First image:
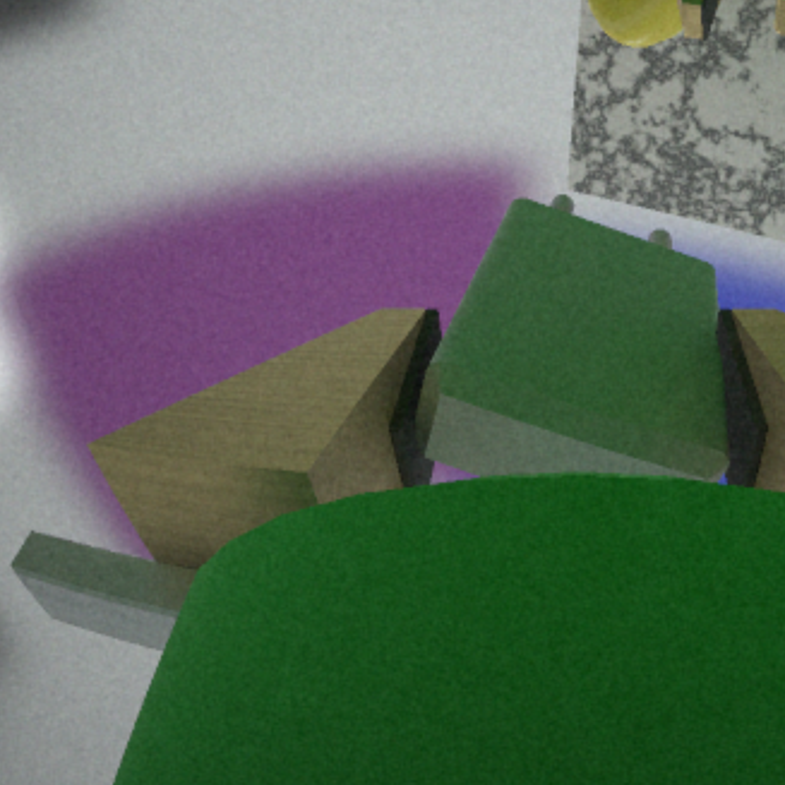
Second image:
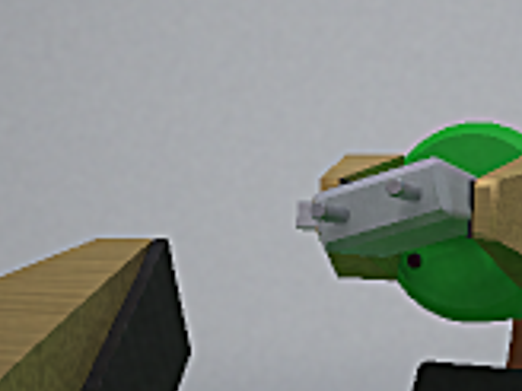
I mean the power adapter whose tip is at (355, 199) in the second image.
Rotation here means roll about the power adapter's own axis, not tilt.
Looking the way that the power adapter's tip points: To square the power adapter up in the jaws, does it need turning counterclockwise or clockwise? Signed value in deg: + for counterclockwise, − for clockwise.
18
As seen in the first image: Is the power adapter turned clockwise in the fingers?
Yes
